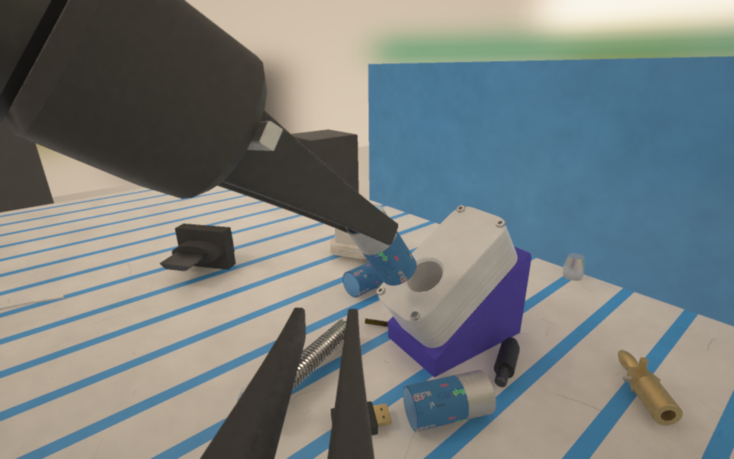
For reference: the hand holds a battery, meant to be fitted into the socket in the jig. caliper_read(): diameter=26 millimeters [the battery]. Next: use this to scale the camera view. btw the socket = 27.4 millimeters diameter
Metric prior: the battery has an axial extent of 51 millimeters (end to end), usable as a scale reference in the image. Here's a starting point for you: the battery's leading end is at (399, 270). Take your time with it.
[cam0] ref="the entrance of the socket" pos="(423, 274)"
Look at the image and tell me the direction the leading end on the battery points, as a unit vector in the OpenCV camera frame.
[0.46, 0.67, 0.58]

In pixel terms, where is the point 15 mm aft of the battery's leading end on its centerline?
(389, 256)

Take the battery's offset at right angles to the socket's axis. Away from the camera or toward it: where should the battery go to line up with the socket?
Away from it

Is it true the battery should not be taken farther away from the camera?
No

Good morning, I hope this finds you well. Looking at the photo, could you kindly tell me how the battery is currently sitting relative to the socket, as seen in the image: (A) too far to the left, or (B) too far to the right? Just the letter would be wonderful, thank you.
A

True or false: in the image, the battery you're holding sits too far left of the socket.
True

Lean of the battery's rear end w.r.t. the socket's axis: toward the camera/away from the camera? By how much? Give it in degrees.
0 degrees

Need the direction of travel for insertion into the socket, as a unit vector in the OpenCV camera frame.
[0.46, 0.67, 0.58]

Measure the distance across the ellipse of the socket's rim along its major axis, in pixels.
39

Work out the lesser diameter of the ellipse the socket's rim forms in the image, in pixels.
28

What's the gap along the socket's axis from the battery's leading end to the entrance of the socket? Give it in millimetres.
21 mm

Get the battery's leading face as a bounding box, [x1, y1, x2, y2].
[381, 255, 416, 285]

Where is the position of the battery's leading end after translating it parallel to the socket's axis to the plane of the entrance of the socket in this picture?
(411, 288)
